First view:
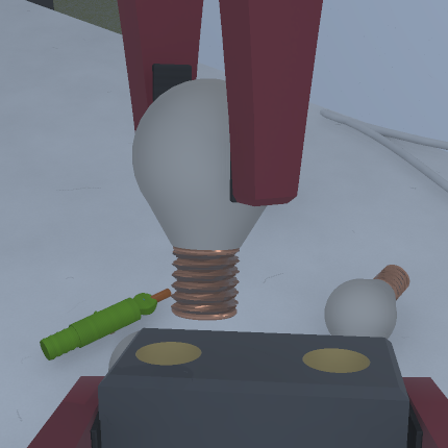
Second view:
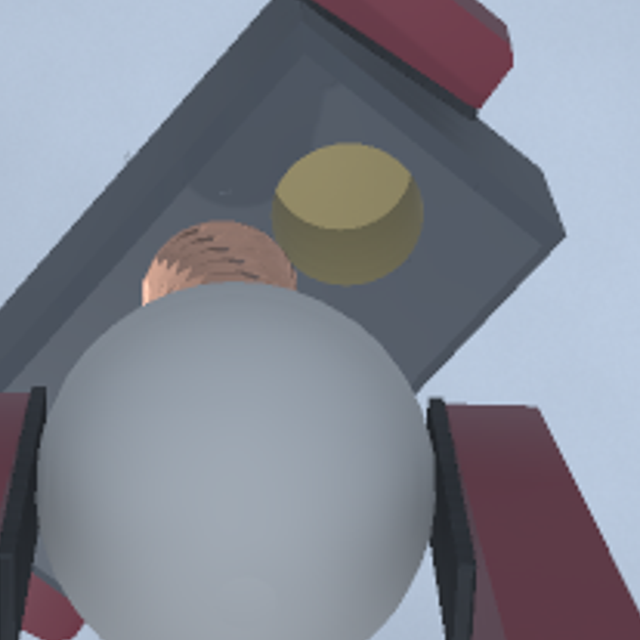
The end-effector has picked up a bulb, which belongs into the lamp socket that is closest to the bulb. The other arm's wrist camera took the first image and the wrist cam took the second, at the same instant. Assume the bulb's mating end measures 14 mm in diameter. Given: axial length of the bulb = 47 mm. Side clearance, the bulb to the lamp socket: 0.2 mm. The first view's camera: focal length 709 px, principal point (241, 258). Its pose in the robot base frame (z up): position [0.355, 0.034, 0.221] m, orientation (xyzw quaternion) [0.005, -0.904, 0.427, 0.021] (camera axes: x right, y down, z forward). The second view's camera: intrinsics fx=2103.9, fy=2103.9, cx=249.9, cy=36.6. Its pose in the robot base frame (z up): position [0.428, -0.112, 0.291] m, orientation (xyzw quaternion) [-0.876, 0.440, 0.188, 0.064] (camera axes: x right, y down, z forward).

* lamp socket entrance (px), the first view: (168, 352)
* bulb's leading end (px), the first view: (204, 313)
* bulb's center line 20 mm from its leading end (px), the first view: (207, 215)
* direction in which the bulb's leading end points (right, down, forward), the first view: [-0.03, 0.99, 0.15]
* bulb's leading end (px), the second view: (220, 286)
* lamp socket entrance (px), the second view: (347, 215)
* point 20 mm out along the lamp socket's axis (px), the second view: (358, 303)
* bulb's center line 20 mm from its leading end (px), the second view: (229, 402)
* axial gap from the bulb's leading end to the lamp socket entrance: 12.0 mm
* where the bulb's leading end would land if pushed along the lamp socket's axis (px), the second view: (221, 235)
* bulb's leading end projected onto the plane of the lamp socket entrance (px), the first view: (204, 368)

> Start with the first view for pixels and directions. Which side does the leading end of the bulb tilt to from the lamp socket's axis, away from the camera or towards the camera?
towards

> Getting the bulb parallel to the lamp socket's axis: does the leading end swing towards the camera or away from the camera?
away

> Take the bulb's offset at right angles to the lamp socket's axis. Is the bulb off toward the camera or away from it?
toward

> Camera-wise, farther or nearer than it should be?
Nearer

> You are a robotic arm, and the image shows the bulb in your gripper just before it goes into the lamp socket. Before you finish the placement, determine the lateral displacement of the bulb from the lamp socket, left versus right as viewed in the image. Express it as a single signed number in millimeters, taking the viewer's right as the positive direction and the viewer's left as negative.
+7.7 mm

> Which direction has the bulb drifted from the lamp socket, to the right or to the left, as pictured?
It has drifted to the right.

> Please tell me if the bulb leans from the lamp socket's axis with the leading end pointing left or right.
left

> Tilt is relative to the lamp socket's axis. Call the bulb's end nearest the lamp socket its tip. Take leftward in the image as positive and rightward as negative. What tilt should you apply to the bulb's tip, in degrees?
-2°

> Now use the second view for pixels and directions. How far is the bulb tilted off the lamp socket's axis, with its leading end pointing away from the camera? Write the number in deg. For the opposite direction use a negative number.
-4

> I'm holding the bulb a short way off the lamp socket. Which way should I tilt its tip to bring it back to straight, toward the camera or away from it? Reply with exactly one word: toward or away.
away

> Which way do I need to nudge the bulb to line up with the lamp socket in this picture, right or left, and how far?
Right, 12.0 mm

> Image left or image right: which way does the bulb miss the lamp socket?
Image left

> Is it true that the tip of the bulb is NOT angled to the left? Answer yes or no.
no

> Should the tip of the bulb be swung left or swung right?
It should be swung right.
